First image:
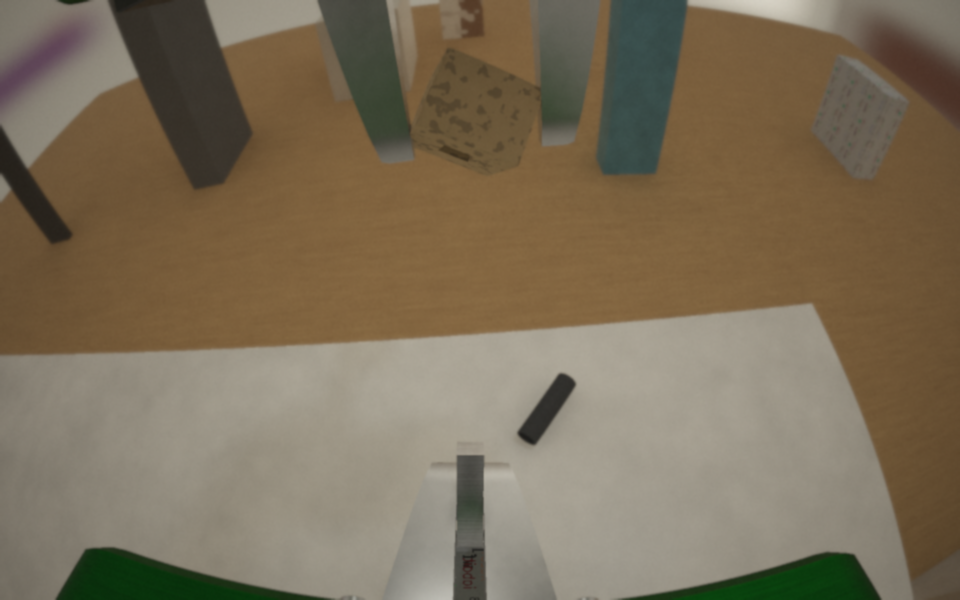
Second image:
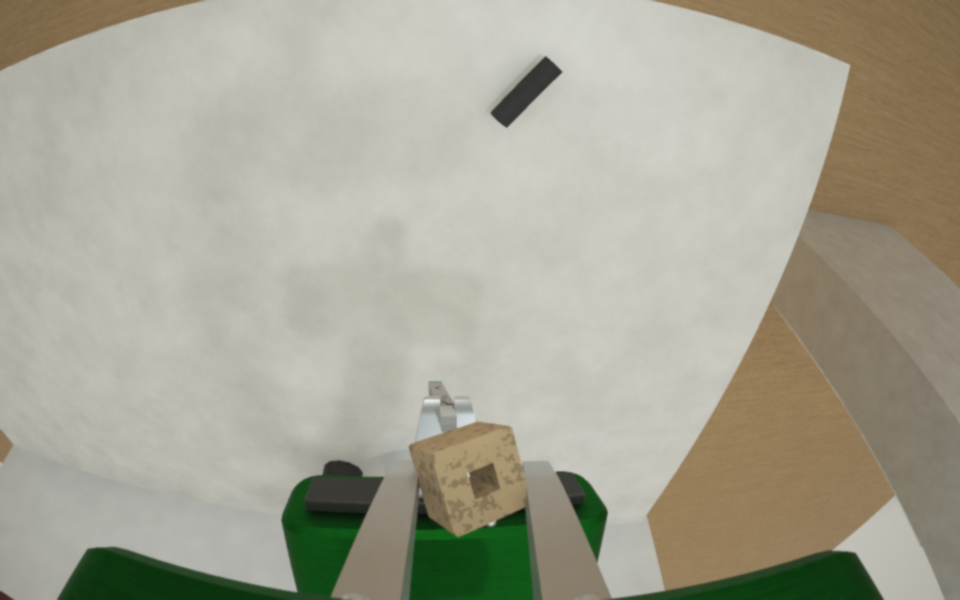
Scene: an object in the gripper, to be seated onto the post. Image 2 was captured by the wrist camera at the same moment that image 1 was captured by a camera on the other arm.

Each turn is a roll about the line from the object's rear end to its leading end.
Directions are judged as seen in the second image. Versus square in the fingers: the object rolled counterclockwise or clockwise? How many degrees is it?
16 degrees counterclockwise

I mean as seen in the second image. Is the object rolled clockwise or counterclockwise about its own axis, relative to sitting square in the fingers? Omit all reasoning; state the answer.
Counterclockwise

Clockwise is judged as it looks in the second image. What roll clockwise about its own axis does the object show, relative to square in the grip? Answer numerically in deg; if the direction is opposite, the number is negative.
-16
